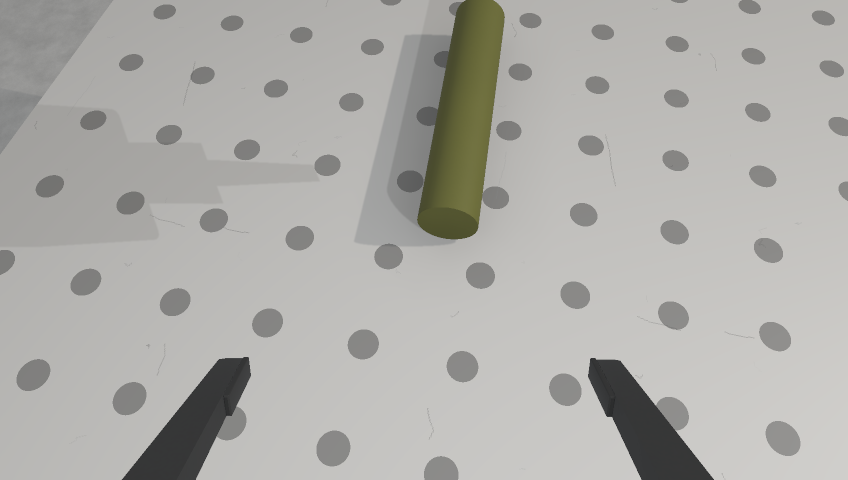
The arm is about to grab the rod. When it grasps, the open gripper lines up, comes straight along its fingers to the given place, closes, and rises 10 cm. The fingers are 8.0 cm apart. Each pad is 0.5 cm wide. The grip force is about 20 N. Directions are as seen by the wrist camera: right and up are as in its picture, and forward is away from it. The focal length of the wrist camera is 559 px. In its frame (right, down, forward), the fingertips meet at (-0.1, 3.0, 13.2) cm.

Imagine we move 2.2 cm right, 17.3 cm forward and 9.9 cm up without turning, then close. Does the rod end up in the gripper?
Yes

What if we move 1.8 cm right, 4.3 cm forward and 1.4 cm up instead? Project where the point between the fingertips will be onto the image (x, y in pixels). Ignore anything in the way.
(479, 289)

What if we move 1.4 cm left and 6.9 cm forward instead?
(381, 323)

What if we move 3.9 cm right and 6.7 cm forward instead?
(532, 324)

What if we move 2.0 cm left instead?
(337, 366)

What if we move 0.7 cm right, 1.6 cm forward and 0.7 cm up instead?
(446, 328)

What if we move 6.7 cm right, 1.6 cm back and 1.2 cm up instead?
(741, 324)

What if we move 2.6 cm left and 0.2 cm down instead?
(309, 373)

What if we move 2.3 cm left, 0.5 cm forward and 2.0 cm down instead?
(325, 444)
